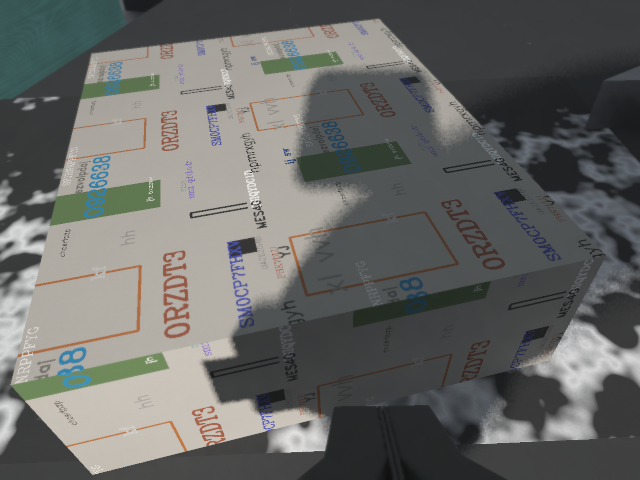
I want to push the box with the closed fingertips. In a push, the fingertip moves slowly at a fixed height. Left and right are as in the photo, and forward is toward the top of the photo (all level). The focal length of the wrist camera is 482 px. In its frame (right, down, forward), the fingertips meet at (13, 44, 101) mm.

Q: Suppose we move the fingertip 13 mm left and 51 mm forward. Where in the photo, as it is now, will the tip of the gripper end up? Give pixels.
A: (319, 270)

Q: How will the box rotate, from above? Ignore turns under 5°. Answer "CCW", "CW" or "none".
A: none

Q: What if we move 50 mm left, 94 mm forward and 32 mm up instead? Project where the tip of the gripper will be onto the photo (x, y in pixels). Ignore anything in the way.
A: (196, 99)

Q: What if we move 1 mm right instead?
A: (385, 450)

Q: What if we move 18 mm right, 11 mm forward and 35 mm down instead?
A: (435, 464)
